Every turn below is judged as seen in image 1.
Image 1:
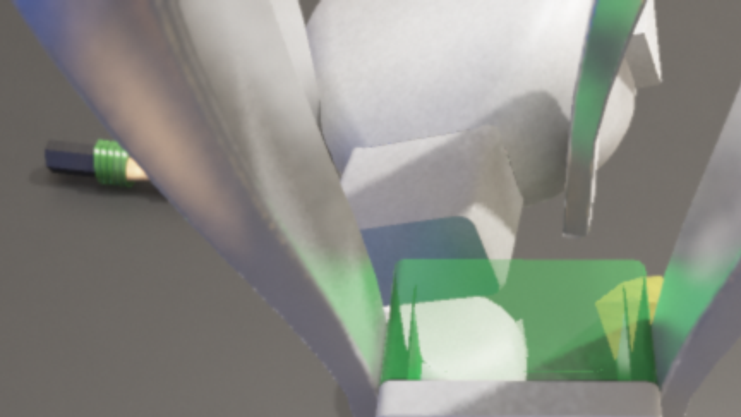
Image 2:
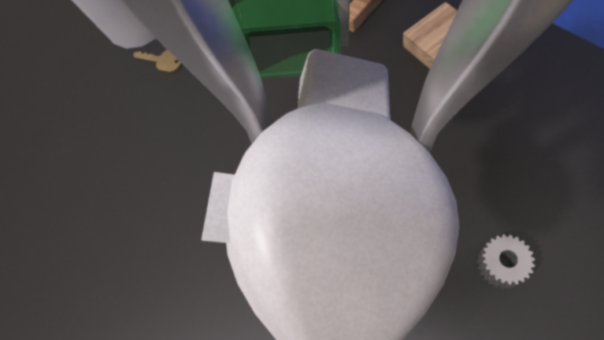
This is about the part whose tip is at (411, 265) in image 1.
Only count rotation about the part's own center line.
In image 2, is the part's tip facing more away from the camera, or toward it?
away
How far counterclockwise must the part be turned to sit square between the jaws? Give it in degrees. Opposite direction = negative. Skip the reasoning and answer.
-16.6
